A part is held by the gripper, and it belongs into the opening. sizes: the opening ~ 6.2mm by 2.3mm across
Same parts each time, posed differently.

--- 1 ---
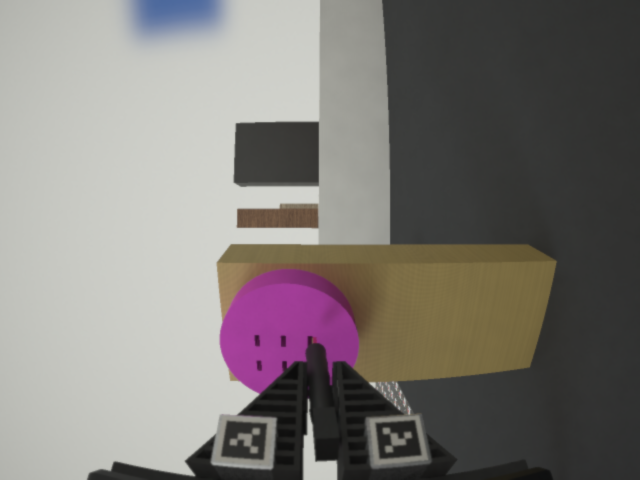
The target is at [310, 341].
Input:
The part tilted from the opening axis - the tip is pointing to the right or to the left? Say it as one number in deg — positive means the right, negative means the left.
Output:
-3
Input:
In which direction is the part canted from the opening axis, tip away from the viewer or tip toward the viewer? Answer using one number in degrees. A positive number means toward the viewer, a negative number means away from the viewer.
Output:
0
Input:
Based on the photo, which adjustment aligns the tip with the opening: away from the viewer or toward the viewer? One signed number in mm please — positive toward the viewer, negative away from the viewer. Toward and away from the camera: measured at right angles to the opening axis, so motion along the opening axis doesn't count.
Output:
-4.1
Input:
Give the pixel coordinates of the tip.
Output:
[314, 341]

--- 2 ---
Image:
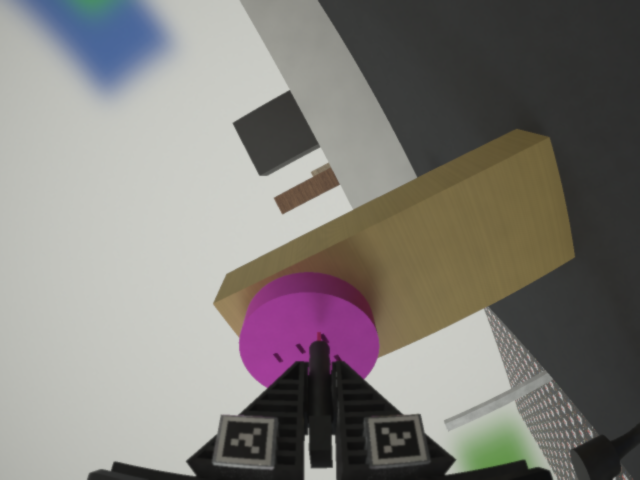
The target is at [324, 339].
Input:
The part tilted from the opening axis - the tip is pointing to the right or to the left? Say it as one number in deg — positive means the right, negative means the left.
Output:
0
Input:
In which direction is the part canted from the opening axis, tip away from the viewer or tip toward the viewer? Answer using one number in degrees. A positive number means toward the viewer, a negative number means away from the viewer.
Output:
0
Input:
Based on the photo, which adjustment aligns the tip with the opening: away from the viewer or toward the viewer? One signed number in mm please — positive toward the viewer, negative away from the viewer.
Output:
-4.8
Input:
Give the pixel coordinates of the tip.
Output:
[319, 336]

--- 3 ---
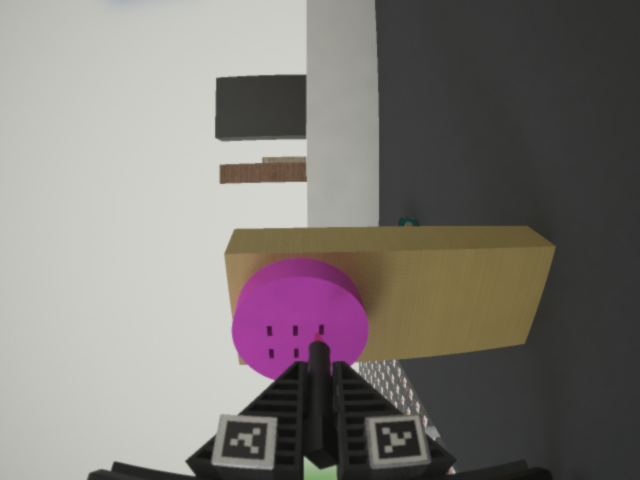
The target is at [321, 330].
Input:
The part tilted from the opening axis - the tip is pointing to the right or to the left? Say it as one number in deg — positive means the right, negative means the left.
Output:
3
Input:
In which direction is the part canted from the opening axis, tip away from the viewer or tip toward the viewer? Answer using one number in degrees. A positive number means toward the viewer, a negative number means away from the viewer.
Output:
-1
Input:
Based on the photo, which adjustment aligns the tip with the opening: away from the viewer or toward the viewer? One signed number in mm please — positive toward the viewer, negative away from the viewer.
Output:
-5.7
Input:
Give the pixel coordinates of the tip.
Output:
[319, 336]

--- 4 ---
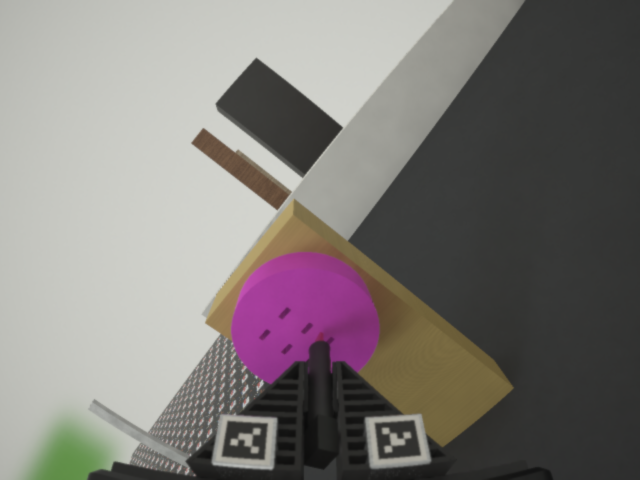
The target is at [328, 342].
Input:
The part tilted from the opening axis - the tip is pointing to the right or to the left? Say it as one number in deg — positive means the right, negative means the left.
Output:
3
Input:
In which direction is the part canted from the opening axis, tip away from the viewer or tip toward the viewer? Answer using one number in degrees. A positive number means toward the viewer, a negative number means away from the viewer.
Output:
3
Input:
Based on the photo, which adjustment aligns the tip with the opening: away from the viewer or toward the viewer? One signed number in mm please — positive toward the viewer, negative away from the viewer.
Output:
-4.7
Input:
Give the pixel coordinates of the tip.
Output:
[319, 336]

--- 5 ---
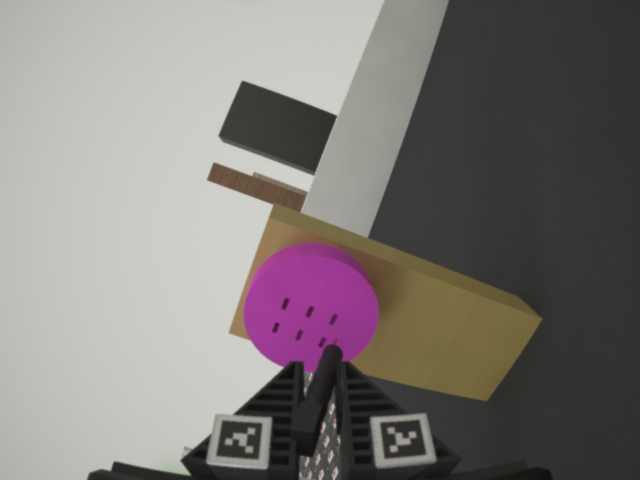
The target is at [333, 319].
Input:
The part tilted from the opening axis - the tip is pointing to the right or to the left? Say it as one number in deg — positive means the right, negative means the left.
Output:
13
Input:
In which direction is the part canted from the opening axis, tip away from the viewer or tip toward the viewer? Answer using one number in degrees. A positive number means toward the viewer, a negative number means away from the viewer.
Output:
-7
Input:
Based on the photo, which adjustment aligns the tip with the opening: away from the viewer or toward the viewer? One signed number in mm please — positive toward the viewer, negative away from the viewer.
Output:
1.4
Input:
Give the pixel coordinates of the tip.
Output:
[336, 344]

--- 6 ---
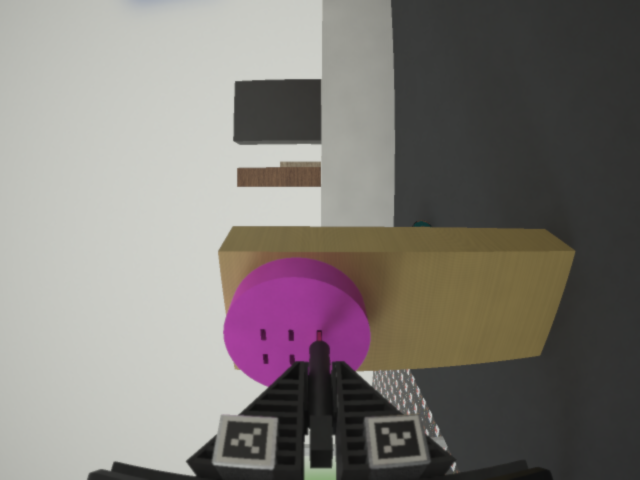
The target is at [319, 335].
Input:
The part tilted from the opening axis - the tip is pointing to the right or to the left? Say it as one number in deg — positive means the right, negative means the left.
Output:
0
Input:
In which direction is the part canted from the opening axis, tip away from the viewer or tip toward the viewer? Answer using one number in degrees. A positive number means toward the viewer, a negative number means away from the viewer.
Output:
0
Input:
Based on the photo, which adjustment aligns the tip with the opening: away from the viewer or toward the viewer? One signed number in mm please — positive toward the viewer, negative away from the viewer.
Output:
0.0
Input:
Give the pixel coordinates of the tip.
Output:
[319, 336]

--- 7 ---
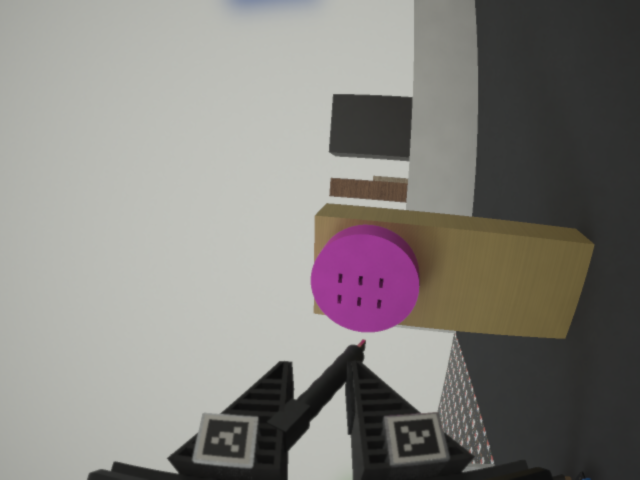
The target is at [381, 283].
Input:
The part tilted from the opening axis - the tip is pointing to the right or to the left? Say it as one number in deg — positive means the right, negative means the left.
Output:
17
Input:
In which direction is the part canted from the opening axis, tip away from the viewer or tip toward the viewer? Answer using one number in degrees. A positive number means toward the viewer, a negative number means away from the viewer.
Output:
-1
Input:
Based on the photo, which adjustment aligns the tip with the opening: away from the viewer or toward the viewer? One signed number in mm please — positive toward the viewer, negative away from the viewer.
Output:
-1.2
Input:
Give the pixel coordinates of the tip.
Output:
[364, 344]

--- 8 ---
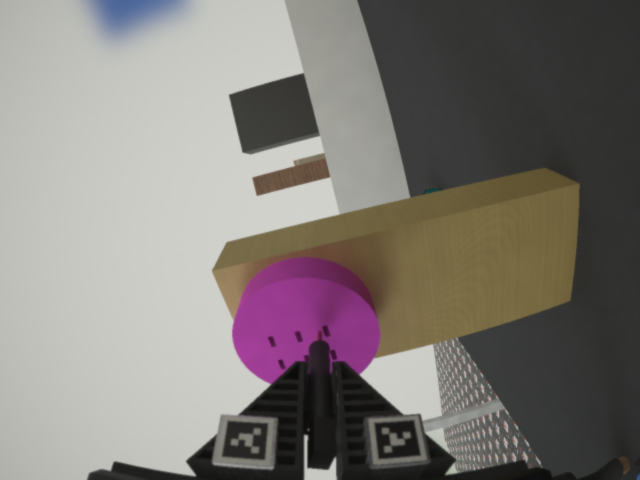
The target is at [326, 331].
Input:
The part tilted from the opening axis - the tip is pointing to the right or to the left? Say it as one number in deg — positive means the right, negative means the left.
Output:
0
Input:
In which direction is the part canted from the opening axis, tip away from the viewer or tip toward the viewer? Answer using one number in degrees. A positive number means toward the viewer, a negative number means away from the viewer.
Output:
0
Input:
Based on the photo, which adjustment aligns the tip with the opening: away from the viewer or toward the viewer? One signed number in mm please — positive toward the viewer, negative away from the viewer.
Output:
2.2
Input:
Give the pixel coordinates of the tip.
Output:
[318, 335]
